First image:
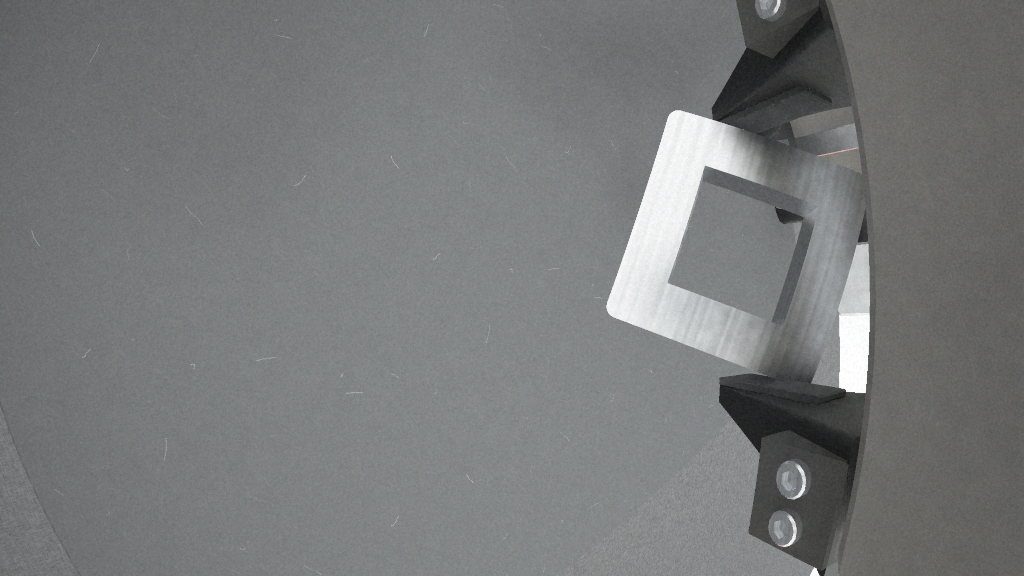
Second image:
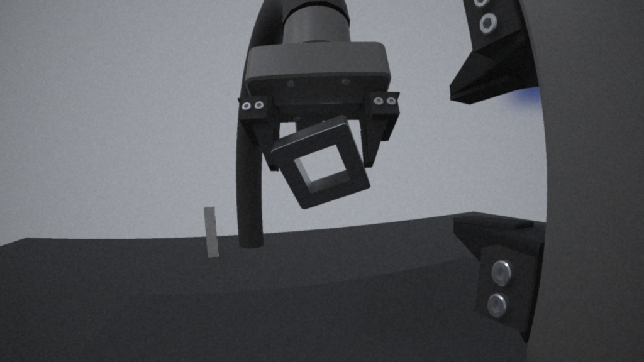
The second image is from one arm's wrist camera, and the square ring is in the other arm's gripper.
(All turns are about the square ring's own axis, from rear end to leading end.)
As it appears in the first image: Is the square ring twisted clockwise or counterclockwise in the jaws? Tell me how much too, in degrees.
20° clockwise
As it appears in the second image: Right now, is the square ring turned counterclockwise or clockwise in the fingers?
Counterclockwise
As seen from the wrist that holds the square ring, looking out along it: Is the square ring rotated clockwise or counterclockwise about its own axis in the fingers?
Clockwise
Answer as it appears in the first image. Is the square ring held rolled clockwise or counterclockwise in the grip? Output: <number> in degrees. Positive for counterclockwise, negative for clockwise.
-20
